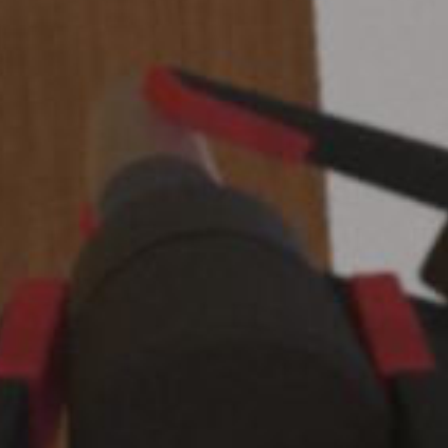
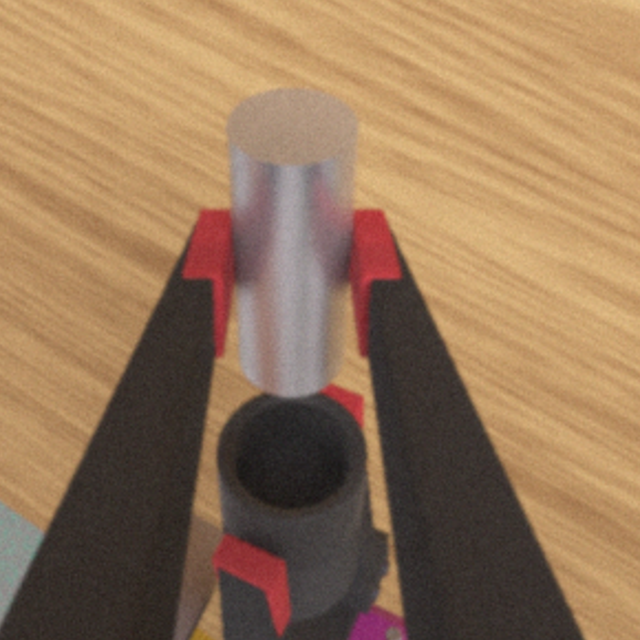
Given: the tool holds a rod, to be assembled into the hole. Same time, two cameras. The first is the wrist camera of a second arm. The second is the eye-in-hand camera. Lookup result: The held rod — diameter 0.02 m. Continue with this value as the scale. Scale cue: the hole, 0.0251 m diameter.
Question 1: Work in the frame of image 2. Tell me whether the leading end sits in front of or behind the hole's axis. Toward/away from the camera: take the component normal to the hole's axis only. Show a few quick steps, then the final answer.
Image 2: leading end at (291, 352), hole at (292, 449)
Image 1: leading end at (162, 219), hole at (193, 300)
Let g be the gap along the axis, d the offset away from image 2's camera, and s the offset to the right in image 2
s ≈ -0.2 mm
In image 2 it looks 17.3 mm out along the axis: 0.55 g + 0.84 d = 17.3
In image 1 it looks -1.6 mm across the axis (right is positive): -0.79 d - 0.62 s = -1.6
Solving: g = 28.1 mm, d = 2.2 mm
Answer: behind
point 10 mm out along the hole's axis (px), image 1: (186, 271)
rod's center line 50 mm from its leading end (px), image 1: (141, 131)
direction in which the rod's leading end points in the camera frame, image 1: [0.13, 0.31, -0.94]
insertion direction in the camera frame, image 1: [0.13, 0.31, -0.94]
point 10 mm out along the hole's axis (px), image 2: (292, 420)
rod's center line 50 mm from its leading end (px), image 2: (292, 141)
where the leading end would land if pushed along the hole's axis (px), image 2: (291, 440)
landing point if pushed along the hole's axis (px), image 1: (178, 292)
